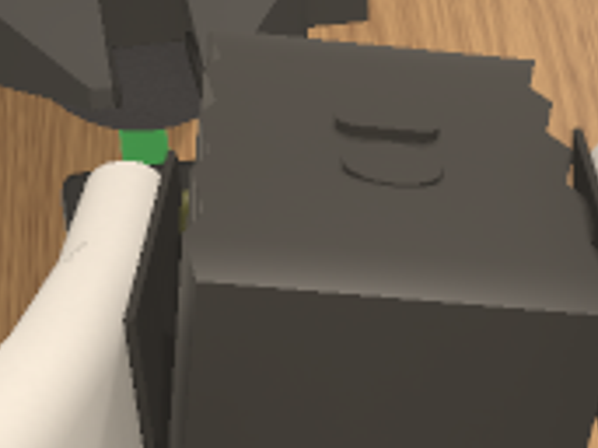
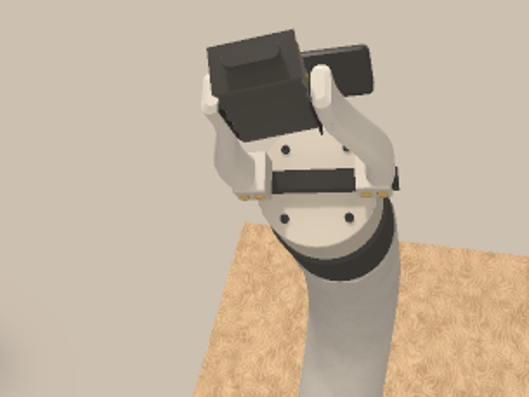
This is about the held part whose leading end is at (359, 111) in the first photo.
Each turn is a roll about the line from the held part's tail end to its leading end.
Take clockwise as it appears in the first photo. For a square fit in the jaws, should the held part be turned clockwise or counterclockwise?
counterclockwise

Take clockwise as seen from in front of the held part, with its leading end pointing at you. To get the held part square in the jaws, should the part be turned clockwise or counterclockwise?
clockwise

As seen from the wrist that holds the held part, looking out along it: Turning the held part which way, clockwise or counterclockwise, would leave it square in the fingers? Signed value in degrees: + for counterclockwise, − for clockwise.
+10

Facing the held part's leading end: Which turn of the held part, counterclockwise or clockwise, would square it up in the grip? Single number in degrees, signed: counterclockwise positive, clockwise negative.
-10
